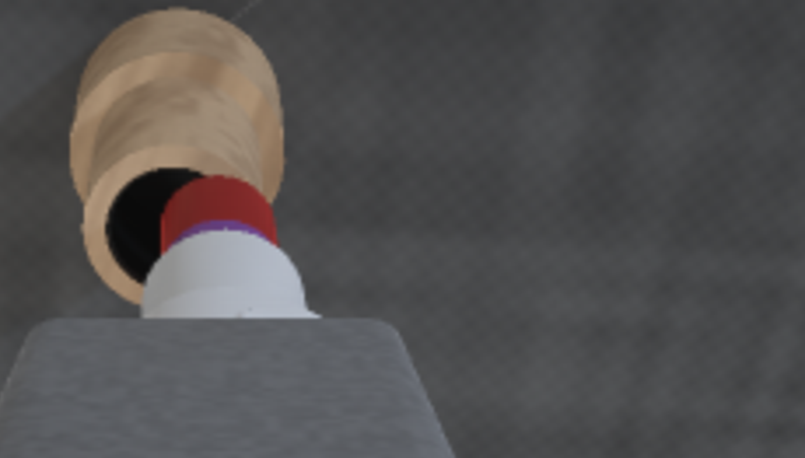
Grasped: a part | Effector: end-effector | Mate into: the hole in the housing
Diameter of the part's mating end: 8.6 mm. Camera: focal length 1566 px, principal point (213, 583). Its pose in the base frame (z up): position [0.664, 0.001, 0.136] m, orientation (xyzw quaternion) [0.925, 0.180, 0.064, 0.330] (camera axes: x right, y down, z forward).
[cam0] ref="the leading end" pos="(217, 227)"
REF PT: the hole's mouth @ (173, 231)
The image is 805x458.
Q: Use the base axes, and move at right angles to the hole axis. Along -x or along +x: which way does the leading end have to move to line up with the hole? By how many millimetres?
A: -x, 2 mm

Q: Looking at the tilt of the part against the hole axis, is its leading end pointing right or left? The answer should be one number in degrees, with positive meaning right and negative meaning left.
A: -2

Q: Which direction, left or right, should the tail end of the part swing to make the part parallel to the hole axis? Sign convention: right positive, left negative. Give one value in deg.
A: -2

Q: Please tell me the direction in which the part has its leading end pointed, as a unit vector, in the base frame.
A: [-0.02, -0.03, -1.00]

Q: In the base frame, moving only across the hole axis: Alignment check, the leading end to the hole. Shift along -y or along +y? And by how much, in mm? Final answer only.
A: -y, 3 mm

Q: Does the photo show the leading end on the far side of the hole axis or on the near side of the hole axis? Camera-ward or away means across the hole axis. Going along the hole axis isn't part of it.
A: Near side

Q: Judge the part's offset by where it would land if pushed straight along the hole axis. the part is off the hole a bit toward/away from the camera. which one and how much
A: toward, 2 mm

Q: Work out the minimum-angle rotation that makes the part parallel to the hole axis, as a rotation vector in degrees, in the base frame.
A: [2, -1, 0]

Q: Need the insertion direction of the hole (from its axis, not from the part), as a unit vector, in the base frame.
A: [0.00, 0.00, -1.00]

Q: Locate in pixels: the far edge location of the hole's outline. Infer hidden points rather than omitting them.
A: (173, 287)

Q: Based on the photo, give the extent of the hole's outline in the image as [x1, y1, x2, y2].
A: [110, 172, 236, 287]

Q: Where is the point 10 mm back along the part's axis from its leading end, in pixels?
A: (222, 288)

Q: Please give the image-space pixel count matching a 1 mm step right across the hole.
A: 12.8

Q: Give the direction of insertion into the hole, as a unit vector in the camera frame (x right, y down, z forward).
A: [0.00, -0.63, 0.77]

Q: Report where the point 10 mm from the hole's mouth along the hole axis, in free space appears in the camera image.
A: (171, 294)

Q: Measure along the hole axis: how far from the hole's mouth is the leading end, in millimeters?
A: 3 mm

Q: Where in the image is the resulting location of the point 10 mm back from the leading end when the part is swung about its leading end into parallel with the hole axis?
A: (218, 291)

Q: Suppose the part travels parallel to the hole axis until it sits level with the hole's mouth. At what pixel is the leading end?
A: (217, 207)

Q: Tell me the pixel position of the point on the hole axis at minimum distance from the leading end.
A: (173, 251)

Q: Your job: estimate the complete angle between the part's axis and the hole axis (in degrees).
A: 2°
